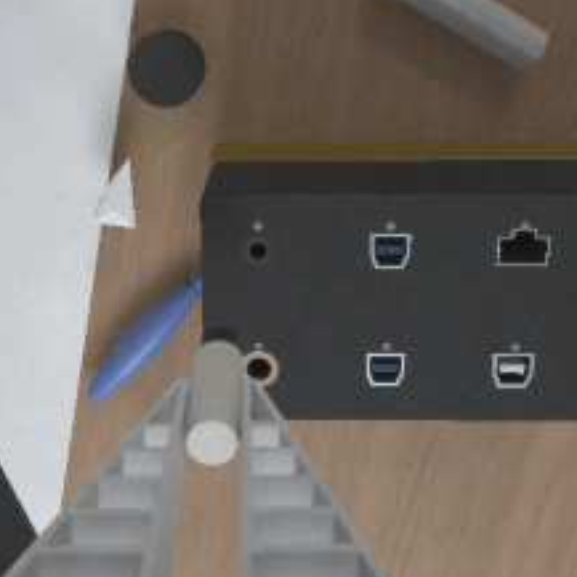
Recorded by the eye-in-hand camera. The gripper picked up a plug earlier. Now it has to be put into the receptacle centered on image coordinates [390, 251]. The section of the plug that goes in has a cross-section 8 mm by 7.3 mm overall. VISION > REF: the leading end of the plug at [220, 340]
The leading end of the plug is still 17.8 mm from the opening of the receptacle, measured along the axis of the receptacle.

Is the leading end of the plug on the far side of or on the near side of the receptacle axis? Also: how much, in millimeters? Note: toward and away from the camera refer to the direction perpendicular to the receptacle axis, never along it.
Far side, 12.2 mm

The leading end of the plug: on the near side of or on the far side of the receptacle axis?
Far side

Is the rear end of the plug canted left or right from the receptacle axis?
Right

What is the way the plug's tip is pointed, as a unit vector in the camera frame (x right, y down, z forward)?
[0.00, -0.28, 0.96]

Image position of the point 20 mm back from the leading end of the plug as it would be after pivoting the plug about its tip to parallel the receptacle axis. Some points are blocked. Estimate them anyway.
[214, 378]
